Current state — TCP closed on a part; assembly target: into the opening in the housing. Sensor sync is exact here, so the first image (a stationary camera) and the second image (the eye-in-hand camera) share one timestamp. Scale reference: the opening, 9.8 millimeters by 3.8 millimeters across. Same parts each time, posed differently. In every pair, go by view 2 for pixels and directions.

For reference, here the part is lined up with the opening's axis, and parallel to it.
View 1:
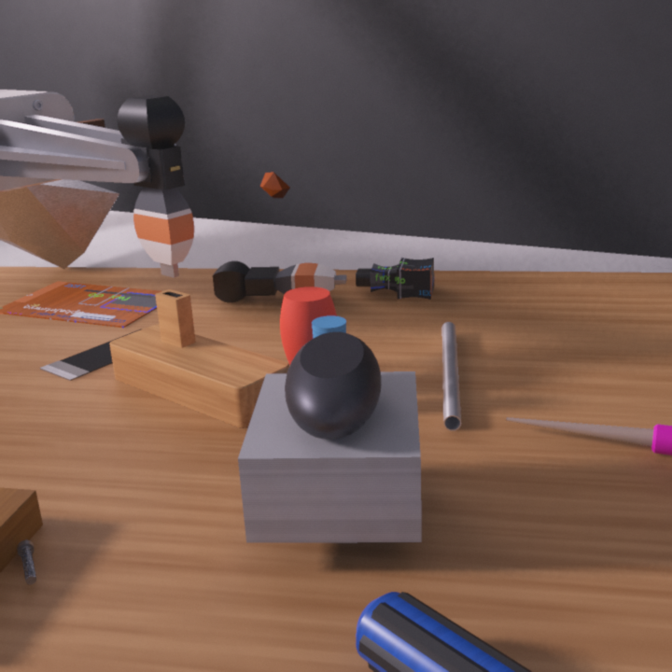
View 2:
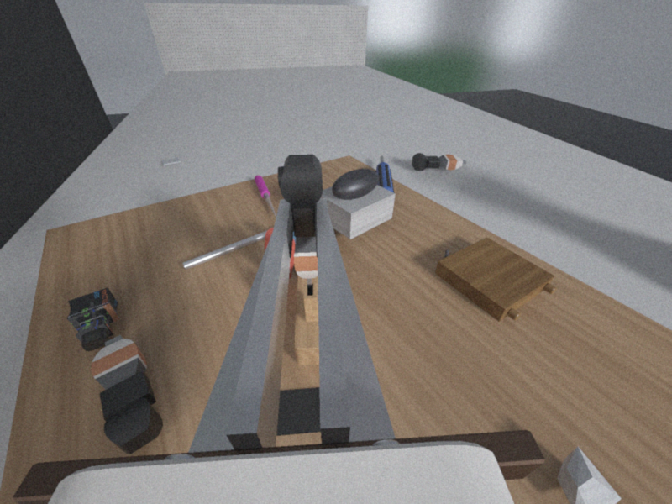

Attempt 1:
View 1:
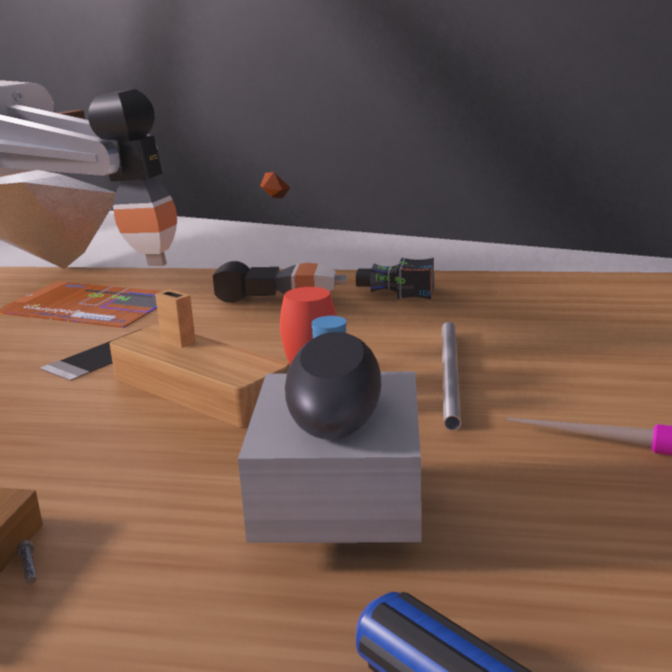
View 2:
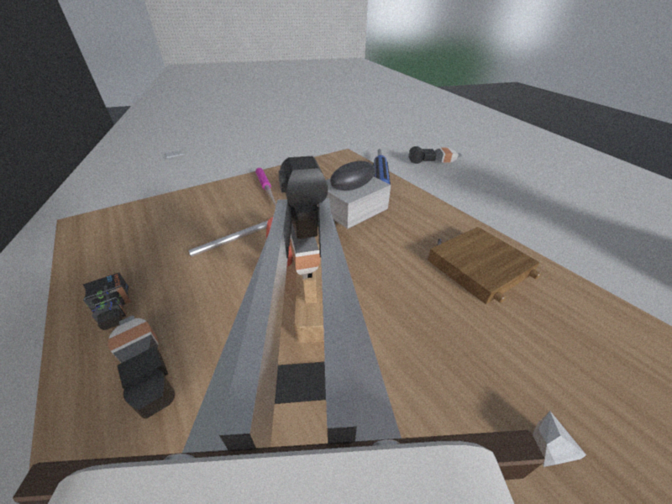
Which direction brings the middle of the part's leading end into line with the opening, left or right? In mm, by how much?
Right, 3.4 mm
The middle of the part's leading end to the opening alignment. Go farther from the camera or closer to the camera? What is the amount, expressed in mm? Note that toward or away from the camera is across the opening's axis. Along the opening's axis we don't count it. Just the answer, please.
Farther, 11.0 mm
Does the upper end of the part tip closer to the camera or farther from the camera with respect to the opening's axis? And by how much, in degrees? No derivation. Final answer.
Closer, 5°
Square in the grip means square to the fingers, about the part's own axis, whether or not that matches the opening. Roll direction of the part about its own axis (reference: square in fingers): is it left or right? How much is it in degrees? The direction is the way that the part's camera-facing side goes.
Right, 13°
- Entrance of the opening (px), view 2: [309, 272]

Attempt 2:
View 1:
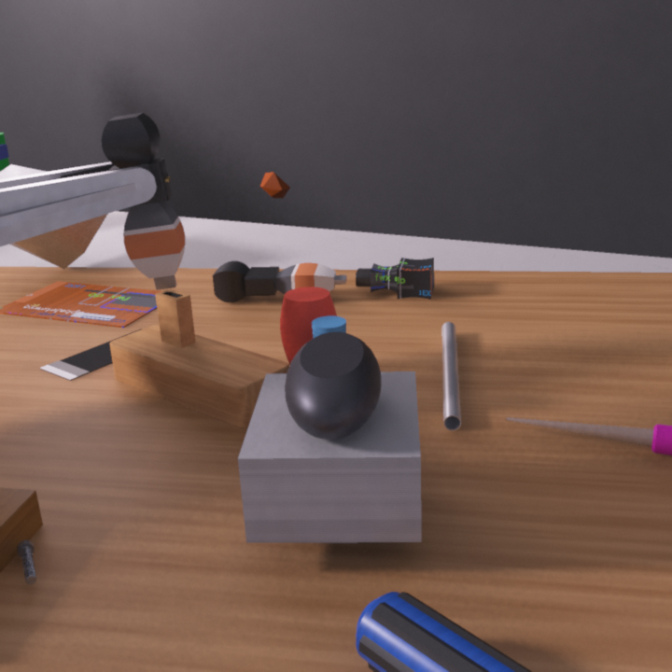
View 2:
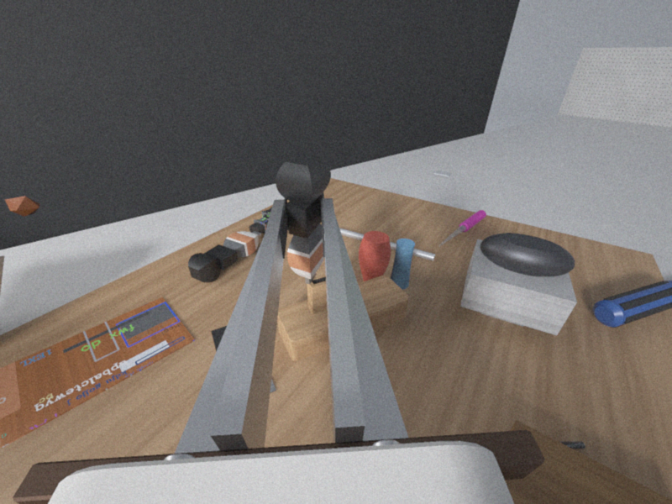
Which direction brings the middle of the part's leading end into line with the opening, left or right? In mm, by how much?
Right, 5.3 mm
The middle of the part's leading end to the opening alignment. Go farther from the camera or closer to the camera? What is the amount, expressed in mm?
Farther, 0.8 mm
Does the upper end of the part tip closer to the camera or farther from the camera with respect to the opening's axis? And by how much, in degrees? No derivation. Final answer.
Closer, 6°
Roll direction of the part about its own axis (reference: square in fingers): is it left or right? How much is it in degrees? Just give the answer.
Left, 27°
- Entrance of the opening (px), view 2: [320, 280]
